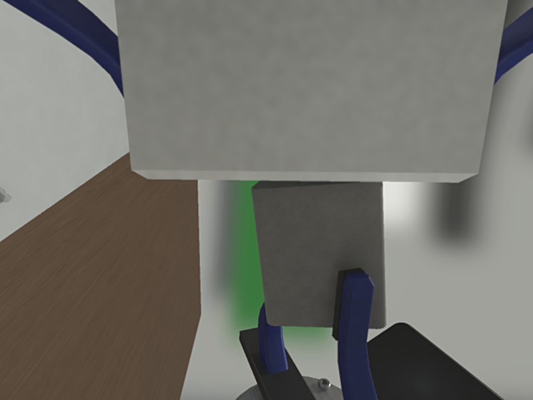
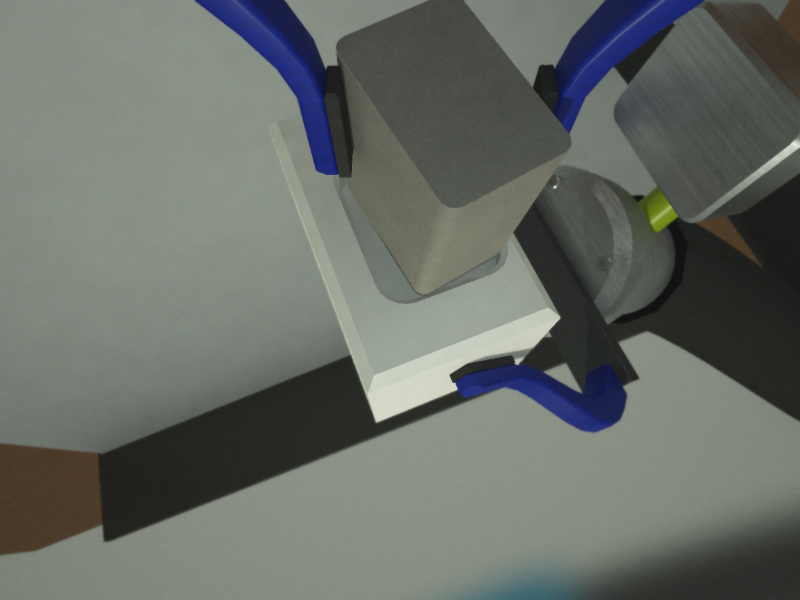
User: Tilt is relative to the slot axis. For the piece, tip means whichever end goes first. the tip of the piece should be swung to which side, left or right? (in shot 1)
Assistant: right
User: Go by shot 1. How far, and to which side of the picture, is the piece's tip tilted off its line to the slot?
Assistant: 6° to the left
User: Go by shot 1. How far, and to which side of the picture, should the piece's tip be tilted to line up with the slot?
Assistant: 6° to the right
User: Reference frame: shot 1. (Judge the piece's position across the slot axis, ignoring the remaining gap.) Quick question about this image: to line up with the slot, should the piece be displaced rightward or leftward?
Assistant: It should be displaced leftward.
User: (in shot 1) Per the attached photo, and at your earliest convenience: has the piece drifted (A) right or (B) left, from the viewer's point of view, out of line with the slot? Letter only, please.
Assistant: A
